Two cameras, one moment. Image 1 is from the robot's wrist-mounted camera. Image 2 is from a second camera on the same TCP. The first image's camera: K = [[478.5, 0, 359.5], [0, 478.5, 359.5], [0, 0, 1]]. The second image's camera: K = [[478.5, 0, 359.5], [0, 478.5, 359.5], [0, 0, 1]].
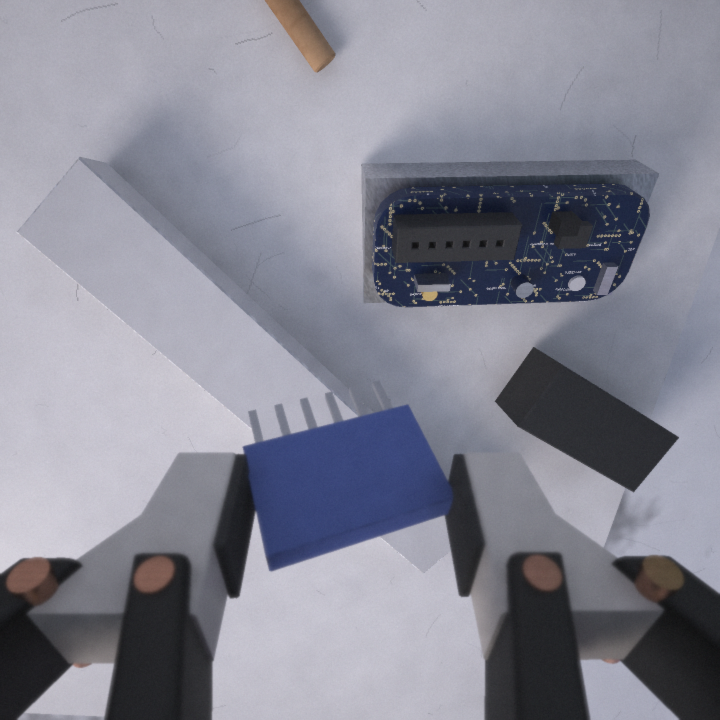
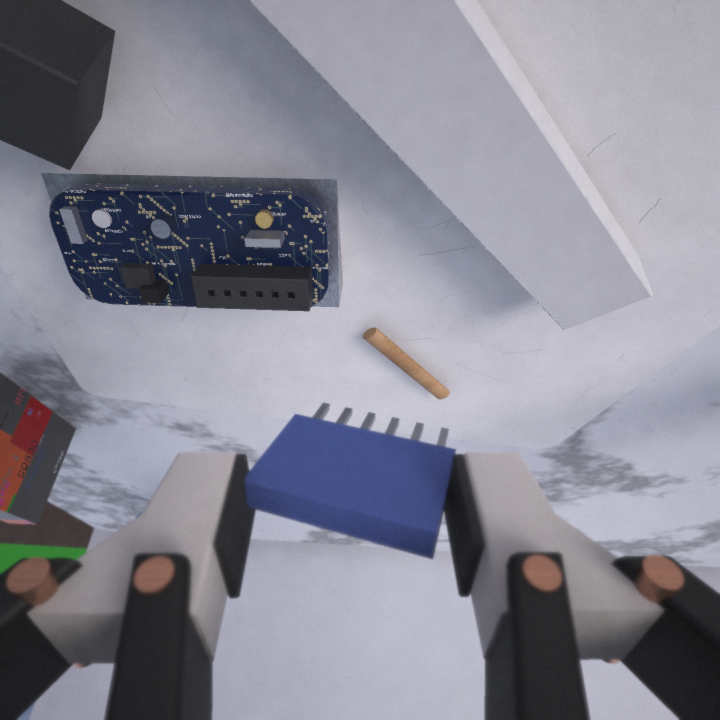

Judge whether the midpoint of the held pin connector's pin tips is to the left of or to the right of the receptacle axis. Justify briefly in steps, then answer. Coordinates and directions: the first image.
Leading end at [316, 397], receptacle at [458, 244]
Gap along the axis ≈ 59.1 mm
Pushed straight in, it lands at [315, 259]
Its miss has a component of 142.0 px to the left
Scale that way ≈ 3.41 px/mm
Offset = 142.0 / 3.41 = 41.6 mm
Final answer: Left

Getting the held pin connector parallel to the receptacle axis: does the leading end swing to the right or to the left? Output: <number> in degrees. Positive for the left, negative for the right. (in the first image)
-12

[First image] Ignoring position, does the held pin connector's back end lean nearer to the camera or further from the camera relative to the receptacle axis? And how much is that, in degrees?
Further, 12°

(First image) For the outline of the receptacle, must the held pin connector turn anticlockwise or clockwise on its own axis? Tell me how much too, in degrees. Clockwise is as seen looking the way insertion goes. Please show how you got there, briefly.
Across its leading end, its midline runs from [248, 413] to [379, 382]
Matched to the receptacle, that would run from [248, 414] to [379, 382]
So it's rolled about 0°
Final answer: 0°
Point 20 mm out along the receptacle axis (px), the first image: [475, 278]
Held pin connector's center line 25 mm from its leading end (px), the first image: [356, 510]
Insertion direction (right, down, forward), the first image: [-0.07, -0.63, 0.77]
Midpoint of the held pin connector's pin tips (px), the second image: [383, 418]
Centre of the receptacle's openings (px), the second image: [250, 294]
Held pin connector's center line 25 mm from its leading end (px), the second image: [343, 500]
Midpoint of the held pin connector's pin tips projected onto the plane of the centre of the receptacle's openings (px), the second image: [385, 288]

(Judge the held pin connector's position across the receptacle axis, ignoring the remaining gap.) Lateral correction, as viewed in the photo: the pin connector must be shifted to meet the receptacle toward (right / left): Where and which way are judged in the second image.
Left

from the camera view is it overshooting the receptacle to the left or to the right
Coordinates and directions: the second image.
to the right
